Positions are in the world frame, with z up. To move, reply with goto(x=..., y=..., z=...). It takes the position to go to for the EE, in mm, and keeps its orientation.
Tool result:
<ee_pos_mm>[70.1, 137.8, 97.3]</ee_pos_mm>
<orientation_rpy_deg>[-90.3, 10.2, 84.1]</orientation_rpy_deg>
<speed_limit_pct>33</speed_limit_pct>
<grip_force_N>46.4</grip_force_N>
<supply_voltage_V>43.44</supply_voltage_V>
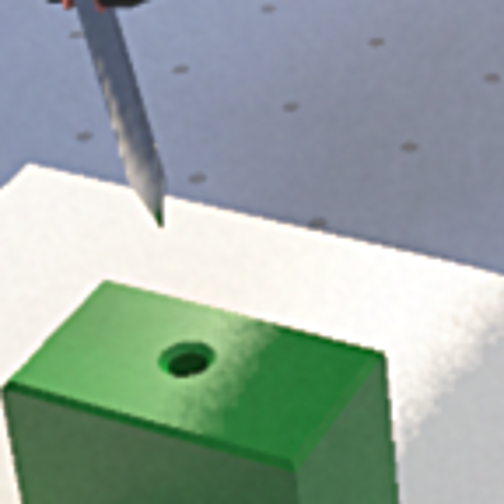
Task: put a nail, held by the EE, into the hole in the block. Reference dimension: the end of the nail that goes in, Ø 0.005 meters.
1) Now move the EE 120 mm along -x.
goto(x=-49.9, y=137.8, z=97.3)
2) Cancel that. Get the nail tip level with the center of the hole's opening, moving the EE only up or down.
goto(x=70.1, y=137.8, z=79.6)
